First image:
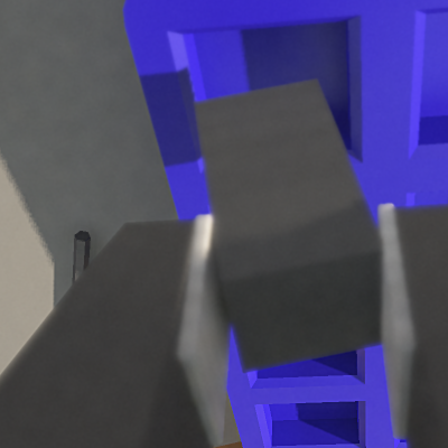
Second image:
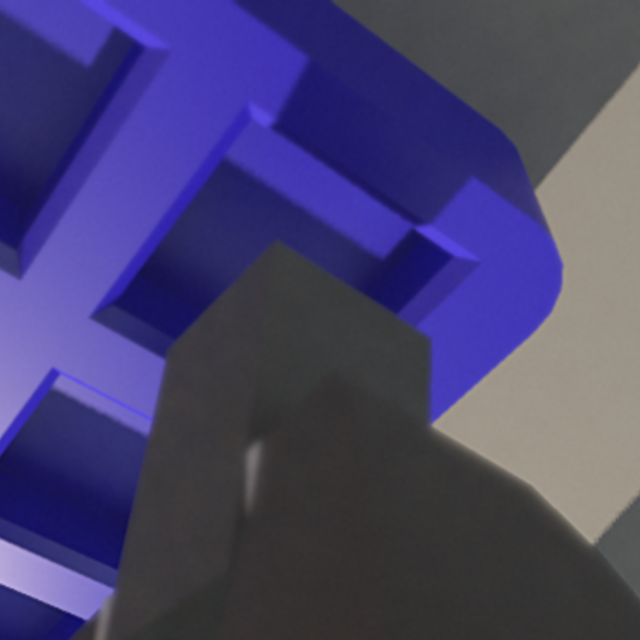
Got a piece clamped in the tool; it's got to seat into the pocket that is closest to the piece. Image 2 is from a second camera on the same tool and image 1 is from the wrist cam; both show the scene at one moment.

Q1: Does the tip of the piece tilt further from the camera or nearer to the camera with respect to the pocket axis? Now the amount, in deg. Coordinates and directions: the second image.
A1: 8° nearer
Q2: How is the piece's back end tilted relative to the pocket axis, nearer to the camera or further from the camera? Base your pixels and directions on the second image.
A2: Further
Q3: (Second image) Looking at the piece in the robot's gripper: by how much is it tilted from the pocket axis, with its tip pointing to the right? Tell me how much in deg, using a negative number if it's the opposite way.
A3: 7
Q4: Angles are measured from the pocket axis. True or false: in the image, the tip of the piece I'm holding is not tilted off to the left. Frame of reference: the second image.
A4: True
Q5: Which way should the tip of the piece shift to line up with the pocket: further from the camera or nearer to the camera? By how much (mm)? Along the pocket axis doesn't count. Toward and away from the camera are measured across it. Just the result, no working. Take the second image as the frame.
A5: 0.5 mm further
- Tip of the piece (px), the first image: [262, 138]
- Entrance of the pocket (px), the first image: [272, 102]
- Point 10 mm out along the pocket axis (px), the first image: [271, 146]
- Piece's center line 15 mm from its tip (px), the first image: [283, 216]
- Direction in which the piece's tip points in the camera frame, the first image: [-0.17, -0.66, 0.73]
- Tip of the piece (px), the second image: [295, 343]
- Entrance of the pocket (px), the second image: [280, 290]
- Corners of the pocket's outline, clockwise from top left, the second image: [252, 126], [457, 265], [302, 421], [110, 314]
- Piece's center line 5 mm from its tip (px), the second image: [290, 387]
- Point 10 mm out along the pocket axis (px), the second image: [282, 357]
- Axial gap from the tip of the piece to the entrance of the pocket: 8.9 mm
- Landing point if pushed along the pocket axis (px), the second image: [292, 284]
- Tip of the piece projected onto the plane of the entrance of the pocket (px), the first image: [264, 99]
